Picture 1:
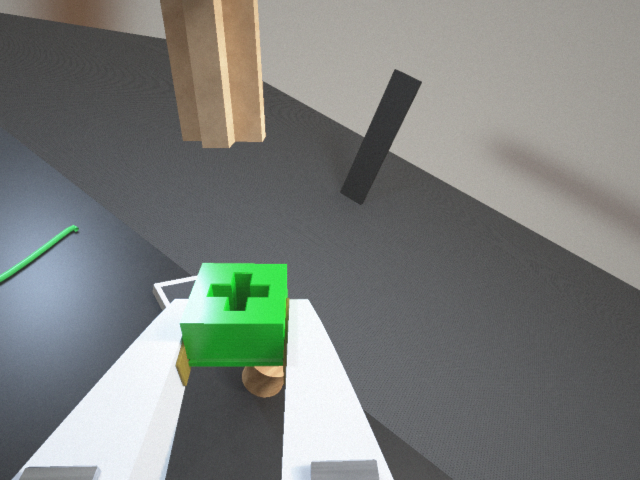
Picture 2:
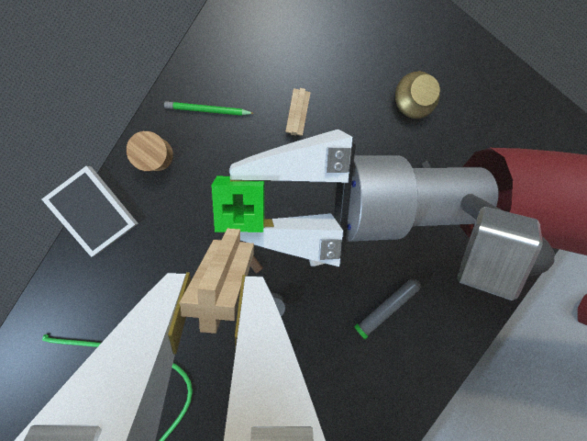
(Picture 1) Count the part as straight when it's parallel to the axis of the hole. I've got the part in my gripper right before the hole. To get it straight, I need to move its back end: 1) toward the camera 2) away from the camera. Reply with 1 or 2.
1

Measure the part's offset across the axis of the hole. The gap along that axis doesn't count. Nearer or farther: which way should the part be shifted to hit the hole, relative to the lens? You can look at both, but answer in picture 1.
Farther

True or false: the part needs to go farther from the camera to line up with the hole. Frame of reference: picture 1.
True
